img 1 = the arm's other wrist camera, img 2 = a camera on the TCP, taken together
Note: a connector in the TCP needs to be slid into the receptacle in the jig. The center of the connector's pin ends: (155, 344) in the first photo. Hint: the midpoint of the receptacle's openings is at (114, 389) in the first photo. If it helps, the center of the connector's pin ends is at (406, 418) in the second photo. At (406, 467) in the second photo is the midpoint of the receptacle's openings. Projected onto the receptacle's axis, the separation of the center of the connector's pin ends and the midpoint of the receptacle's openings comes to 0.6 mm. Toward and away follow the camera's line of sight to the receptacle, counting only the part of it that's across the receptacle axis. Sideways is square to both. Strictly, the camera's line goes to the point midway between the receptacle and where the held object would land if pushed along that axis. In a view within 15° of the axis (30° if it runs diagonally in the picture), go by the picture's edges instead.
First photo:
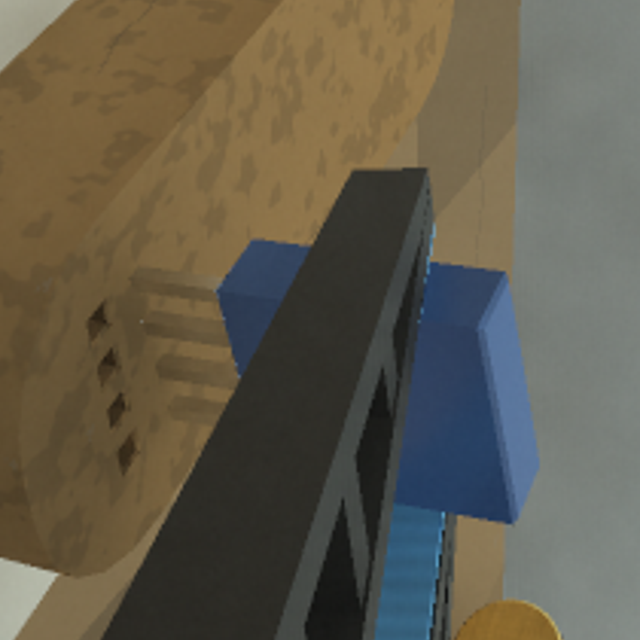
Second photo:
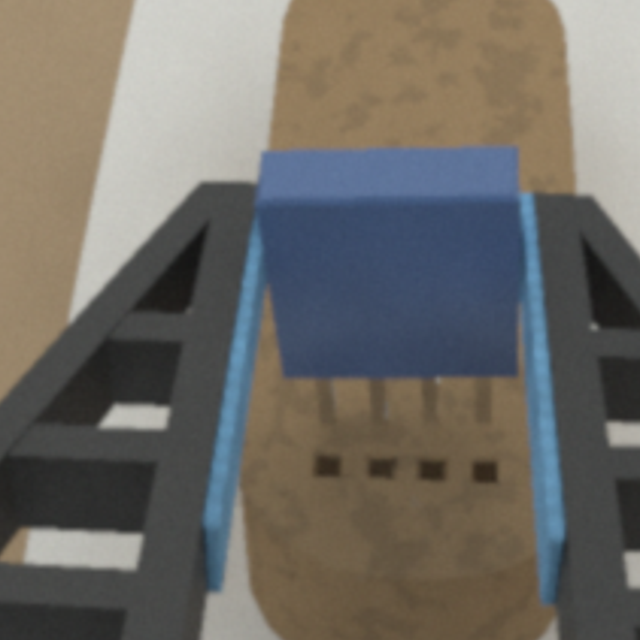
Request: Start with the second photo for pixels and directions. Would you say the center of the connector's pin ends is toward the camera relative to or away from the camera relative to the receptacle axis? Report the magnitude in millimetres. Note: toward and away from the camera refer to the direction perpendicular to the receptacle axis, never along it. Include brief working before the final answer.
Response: The second photo: leading end at (406, 418), receptacle at (406, 467)
The first photo: leading end at (155, 344), receptacle at (114, 389)
Let g be the gap along the axis, d the offset away from the second photo's camera, and s the offset to the right in the second photo
s ≈ -0.2 mm
In the second photo it looks 3.4 mm out along the axis: 0.57 g + 0.82 d = 3.4
In the first photo it looks 1.6 mm out along the axis: 0.88 g + 0.31 d + 0.37 s = 1.6
Solving: g = 0.6 mm, d = 3.7 mm
=> away, 3.7 mm
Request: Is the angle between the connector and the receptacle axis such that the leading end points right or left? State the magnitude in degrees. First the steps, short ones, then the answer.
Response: Leading end at (406, 418)
20 mm back along its center line: (391, 217)
If it were straight, that would be at (416, 217)
The difference has a component of 25.0 px left
At about 16.99 px/mm, that's 25.0 / 16.99 = 1.5 mm
Its back end leans asin(1.5 / 20) = 4° that way, so its leading end points right
=> right, 4 degrees
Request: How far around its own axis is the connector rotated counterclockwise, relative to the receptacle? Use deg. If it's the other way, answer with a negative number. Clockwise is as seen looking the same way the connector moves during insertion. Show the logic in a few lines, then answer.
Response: Across its leading end, its midline runs from (321, 418) to (490, 417)
Matched to the receptacle, that would run from (321, 418) to (490, 417)
So it's rolled about 0°
=> 0
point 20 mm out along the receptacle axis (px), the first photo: (421, 459)
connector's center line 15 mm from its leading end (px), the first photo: (373, 378)
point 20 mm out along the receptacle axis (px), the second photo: (417, 271)
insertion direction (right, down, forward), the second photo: [-0.03, 0.63, 0.77]
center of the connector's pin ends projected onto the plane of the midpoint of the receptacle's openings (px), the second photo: (405, 422)
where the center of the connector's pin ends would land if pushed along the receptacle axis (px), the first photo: (147, 342)
